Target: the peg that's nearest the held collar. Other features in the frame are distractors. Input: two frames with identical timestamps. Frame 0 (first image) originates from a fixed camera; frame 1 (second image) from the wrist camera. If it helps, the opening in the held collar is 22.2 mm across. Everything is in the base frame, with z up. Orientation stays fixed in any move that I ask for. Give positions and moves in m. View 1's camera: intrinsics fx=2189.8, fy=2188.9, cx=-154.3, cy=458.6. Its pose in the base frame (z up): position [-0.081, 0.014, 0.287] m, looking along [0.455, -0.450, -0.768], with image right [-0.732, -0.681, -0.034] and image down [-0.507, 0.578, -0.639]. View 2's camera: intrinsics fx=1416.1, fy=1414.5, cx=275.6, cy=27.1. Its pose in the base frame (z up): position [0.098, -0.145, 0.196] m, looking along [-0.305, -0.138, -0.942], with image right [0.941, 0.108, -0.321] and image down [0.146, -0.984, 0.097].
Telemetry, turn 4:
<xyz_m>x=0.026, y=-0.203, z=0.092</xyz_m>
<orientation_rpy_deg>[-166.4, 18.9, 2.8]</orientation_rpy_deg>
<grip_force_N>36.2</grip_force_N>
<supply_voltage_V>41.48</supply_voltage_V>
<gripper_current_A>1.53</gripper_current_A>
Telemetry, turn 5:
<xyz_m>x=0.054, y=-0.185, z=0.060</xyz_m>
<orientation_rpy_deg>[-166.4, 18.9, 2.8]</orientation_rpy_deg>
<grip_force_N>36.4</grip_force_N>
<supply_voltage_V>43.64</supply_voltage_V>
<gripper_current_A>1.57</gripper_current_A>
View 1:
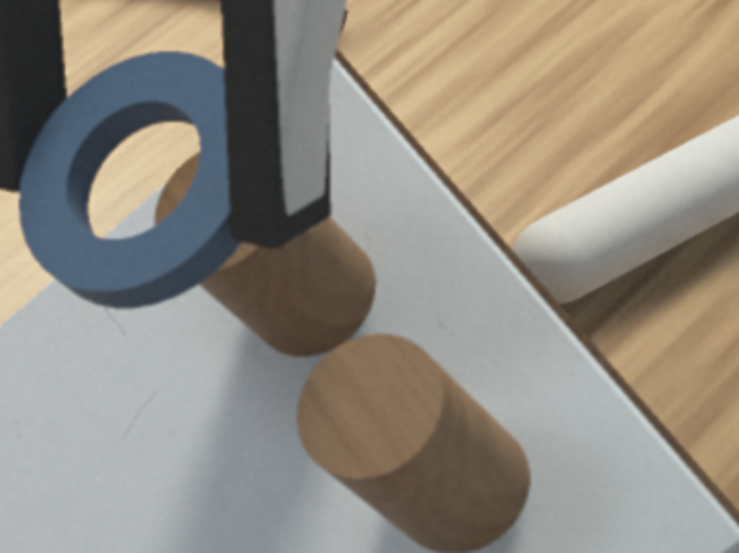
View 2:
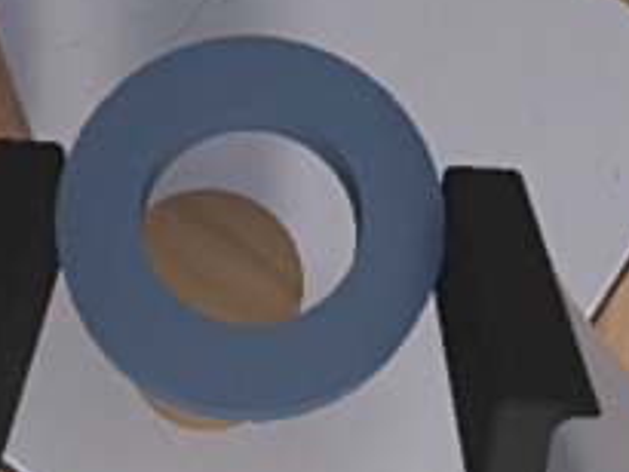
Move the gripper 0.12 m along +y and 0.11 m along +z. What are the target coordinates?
x=0.054, y=-0.065, z=0.170
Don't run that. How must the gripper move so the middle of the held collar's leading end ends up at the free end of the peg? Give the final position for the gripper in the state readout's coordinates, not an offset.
x=0.048, y=-0.193, z=0.054
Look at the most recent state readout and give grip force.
36.4 N
